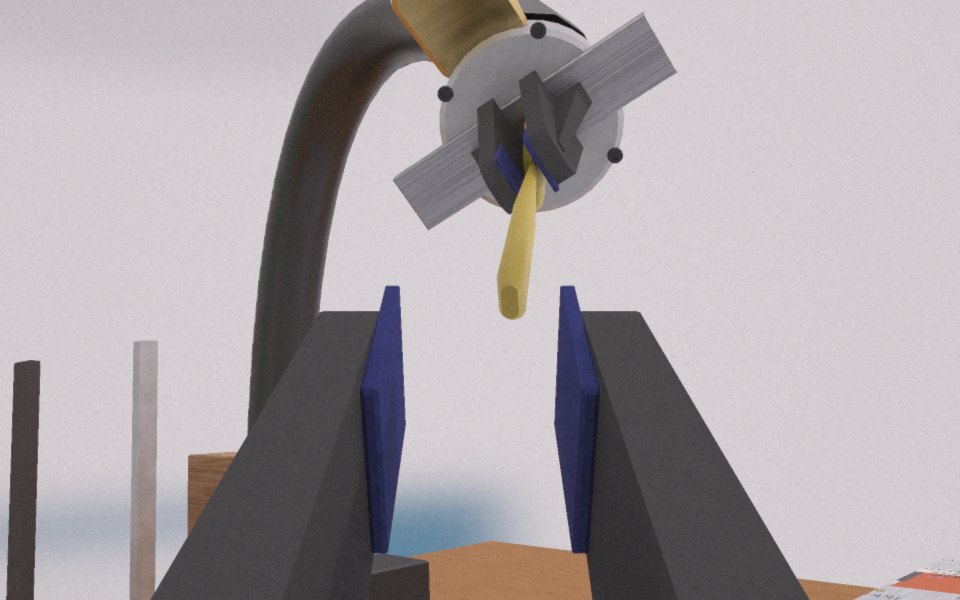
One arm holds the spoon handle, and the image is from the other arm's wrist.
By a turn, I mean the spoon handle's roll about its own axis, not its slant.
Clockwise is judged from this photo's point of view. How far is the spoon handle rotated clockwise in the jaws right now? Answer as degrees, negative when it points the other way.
29
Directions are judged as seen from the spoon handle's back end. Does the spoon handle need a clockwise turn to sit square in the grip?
Yes
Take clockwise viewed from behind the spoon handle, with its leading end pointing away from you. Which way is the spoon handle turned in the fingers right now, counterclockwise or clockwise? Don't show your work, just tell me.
Counterclockwise
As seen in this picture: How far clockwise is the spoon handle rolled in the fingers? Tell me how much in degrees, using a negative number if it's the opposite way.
29
